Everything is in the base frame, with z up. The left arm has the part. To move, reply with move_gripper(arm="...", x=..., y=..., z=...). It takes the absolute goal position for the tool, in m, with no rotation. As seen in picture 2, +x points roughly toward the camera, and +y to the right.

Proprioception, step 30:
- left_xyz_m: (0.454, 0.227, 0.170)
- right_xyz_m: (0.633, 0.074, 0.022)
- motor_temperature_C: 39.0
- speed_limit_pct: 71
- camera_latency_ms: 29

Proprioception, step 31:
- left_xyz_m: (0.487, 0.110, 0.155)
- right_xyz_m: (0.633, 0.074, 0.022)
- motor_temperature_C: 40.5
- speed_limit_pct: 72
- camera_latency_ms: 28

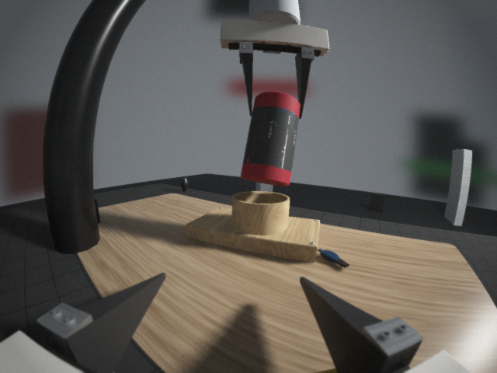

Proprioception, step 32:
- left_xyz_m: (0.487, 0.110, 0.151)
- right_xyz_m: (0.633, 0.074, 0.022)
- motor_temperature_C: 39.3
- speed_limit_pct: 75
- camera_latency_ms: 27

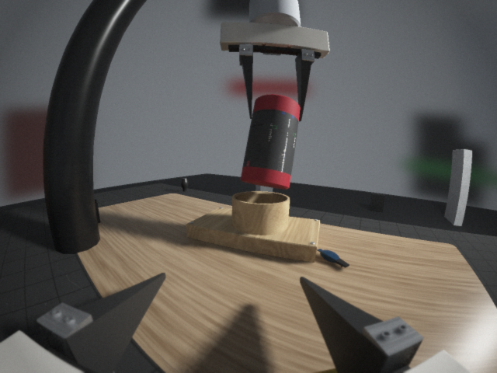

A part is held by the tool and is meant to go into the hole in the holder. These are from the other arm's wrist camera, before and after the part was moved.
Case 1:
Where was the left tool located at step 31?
(0.487, 0.110, 0.155)
